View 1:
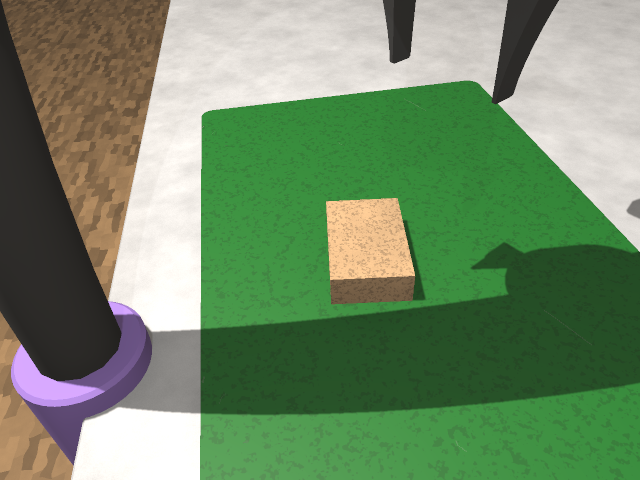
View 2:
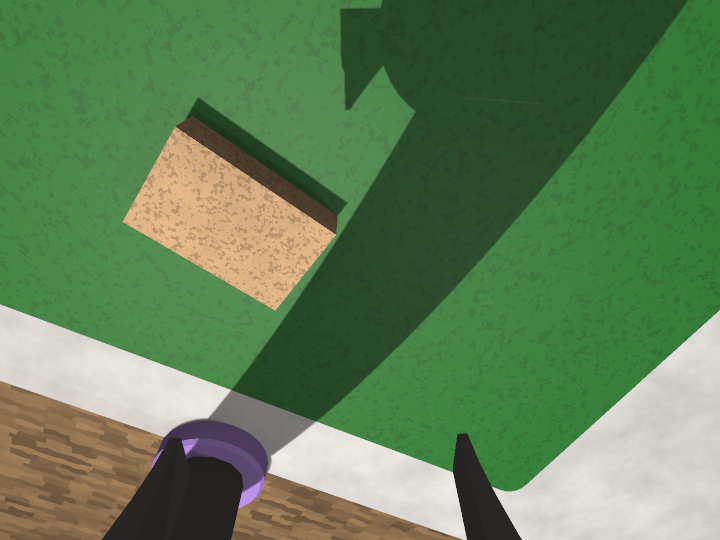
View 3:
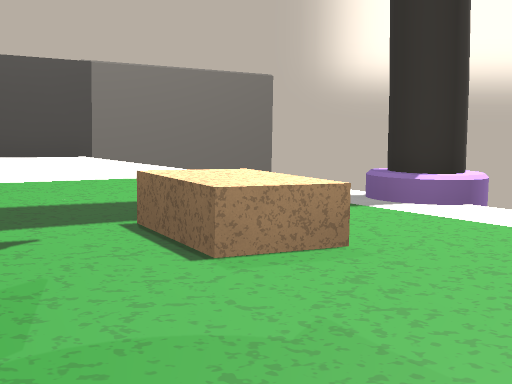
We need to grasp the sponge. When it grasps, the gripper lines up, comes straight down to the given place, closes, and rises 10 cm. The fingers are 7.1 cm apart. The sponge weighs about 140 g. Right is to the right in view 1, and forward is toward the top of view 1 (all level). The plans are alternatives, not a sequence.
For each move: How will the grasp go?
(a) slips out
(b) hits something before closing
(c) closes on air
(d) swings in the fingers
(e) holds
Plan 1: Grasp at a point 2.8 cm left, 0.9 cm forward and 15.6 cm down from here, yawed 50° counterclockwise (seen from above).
b
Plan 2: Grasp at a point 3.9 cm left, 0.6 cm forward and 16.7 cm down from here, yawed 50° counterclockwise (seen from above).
e
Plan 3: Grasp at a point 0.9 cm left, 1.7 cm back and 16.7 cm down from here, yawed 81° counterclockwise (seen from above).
c
